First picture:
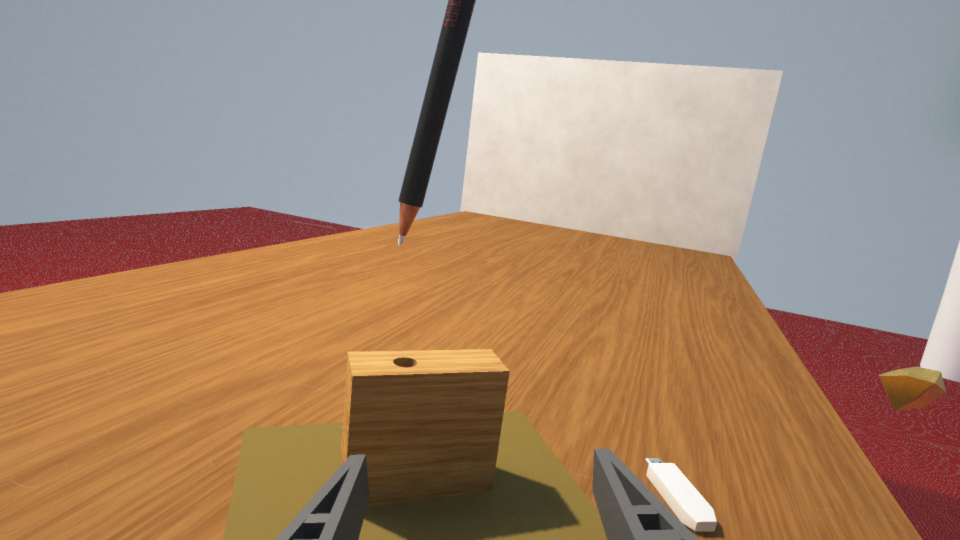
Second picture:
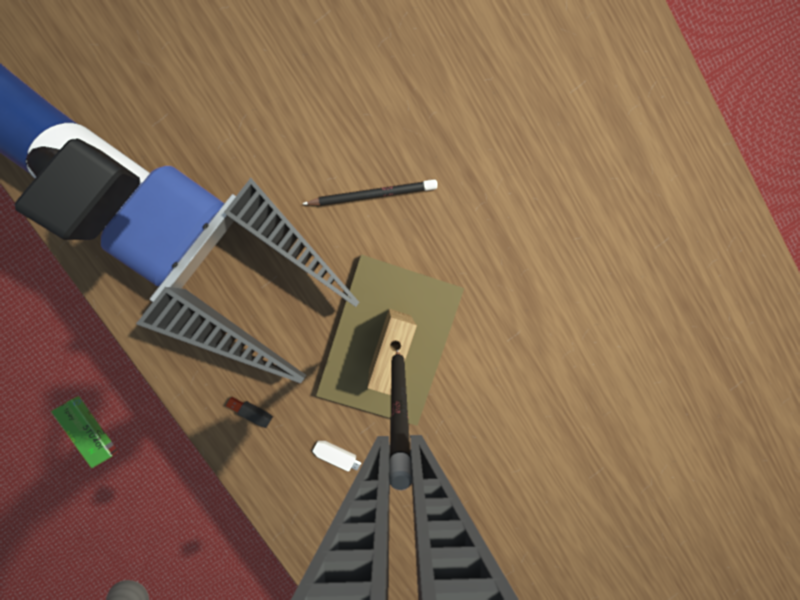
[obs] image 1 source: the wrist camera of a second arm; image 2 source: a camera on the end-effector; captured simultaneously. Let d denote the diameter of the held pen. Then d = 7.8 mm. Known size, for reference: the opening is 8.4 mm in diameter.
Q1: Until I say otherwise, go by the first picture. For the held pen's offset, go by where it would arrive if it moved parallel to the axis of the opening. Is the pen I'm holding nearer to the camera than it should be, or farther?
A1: It's nearer than it should be.
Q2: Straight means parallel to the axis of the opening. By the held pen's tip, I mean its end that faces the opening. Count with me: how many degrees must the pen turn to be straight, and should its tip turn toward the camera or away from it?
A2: 3 degrees, away from the camera.
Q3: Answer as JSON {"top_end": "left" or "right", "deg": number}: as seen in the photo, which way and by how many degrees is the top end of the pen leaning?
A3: {"top_end": "right", "deg": 9}
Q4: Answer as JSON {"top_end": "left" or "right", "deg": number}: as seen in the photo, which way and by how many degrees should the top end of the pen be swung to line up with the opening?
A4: {"top_end": "left", "deg": 9}
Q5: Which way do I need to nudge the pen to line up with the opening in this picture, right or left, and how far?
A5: Right, 5.3 mm
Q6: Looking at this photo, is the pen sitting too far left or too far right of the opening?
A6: It's sitting too far left.
